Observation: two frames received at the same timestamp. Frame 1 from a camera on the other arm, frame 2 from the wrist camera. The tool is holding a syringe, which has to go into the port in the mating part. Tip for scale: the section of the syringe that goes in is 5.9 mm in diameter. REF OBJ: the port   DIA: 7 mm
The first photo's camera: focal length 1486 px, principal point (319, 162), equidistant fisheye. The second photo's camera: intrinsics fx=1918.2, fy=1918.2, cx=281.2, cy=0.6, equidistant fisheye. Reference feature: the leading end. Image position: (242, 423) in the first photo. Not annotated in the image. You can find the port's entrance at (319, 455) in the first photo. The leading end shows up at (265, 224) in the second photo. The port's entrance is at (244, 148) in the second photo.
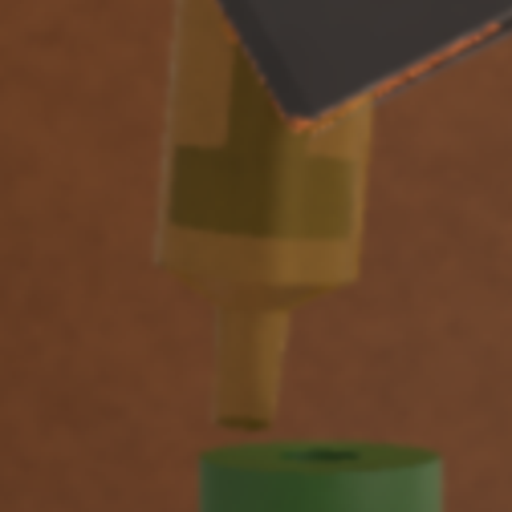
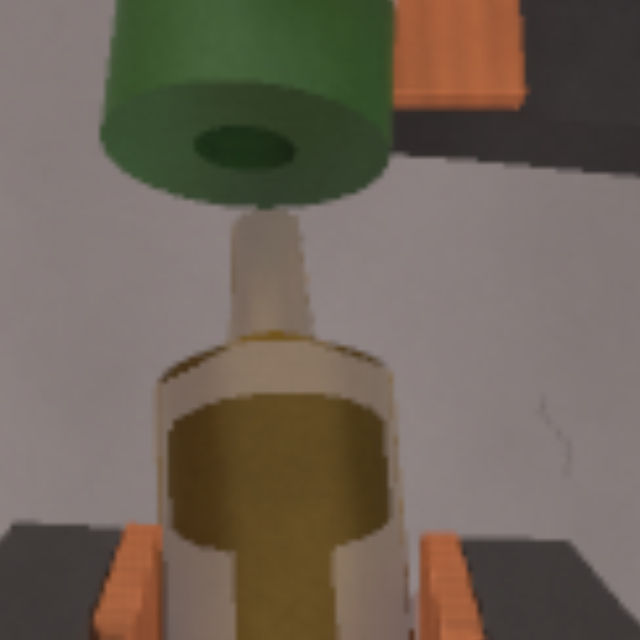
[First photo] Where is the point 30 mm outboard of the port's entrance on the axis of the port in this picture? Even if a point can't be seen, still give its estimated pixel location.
(319, 93)
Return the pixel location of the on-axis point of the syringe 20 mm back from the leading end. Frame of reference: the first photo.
(263, 179)
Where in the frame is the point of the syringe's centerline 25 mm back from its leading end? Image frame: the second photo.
(283, 561)
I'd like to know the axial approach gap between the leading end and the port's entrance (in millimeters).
2.9 mm
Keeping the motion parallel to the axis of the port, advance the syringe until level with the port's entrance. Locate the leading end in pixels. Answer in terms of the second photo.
(268, 188)
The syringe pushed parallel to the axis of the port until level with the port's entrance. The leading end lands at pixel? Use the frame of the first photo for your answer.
(242, 458)
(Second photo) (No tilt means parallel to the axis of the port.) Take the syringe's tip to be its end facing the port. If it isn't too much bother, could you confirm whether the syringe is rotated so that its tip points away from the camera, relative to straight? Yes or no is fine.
Yes
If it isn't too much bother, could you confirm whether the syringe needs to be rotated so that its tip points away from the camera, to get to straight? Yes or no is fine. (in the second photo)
No
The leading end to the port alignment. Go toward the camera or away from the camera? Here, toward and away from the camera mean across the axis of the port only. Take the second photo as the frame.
toward
